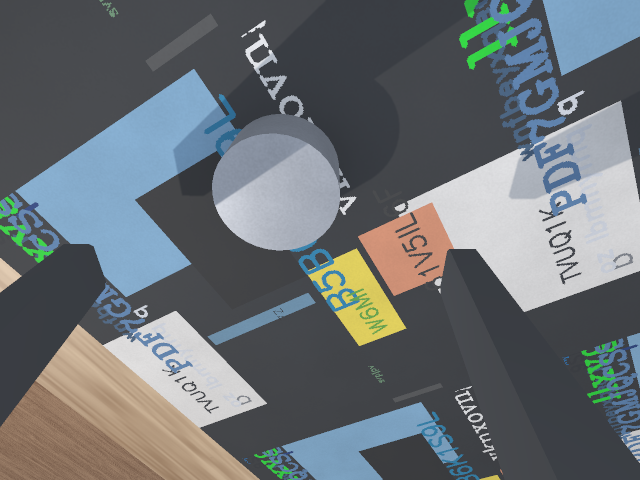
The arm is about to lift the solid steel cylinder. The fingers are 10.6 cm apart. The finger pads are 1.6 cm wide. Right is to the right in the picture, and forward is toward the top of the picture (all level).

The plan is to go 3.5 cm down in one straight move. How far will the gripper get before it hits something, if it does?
About 2.9 cm
